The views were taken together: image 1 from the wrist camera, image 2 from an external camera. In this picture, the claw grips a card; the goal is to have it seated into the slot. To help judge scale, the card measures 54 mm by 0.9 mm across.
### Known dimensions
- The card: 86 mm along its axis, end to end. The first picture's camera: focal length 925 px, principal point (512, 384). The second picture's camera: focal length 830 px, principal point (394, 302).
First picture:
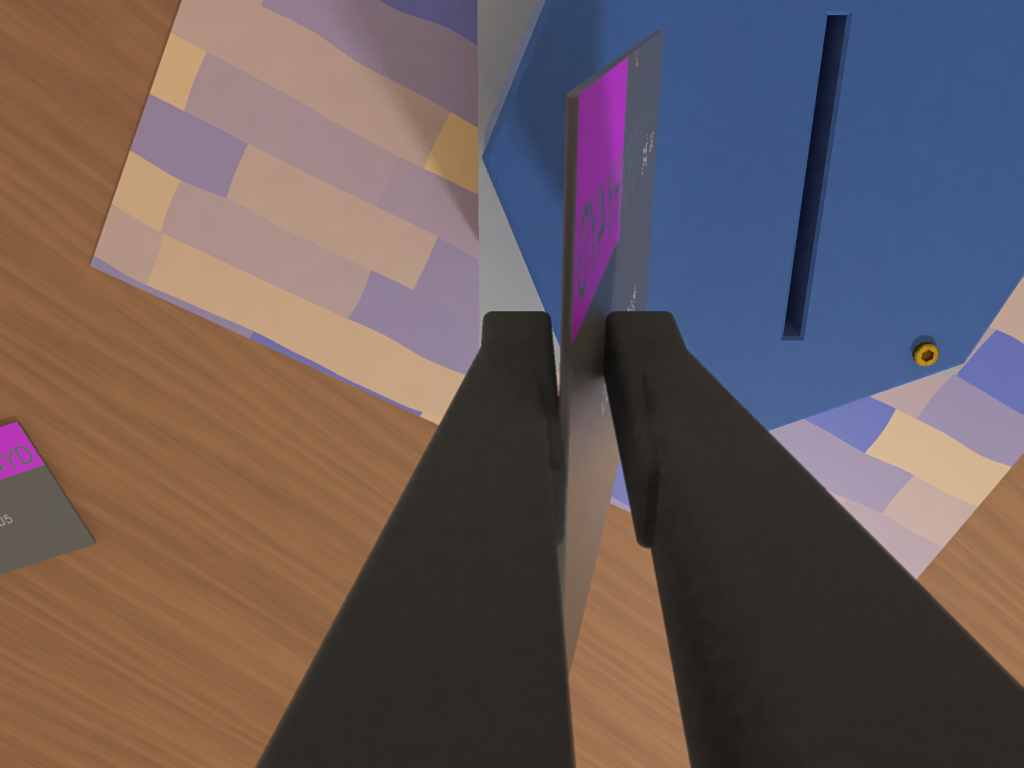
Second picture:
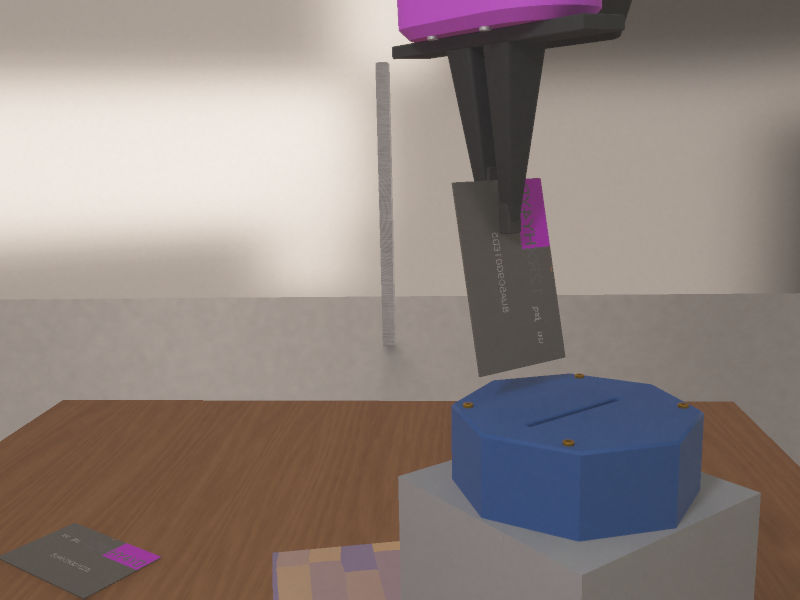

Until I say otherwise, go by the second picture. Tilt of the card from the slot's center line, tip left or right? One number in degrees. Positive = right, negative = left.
9
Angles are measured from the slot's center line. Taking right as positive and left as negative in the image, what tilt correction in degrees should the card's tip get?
-9°
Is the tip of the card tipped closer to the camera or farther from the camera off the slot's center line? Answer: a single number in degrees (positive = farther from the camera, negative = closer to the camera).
-9
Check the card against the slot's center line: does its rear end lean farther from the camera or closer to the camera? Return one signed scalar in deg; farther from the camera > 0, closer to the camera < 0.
9
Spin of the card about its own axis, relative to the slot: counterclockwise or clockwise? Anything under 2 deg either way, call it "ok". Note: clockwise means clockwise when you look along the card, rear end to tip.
ok
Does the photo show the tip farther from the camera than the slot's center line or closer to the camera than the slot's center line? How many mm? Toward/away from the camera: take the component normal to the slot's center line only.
farther, 20.9 mm
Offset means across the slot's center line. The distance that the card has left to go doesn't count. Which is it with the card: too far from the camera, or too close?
Too far from the camera, 20.9 mm.
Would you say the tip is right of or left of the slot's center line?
left
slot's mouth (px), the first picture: (813, 187)
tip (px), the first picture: (649, 207)
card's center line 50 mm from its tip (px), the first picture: (614, 304)
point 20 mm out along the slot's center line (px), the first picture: (851, 215)
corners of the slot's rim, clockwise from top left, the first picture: (828, 15), (848, 15), (801, 337), (783, 337)
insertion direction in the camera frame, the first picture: [0.00, -0.41, 0.91]
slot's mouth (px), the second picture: (574, 411)
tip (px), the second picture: (523, 366)
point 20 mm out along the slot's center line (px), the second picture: (575, 366)
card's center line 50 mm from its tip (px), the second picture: (508, 258)
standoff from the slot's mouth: 13.3 mm
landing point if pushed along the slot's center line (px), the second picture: (523, 394)
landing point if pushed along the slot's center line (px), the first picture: (639, 189)
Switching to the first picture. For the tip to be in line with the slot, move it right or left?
right
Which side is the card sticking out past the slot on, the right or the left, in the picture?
left
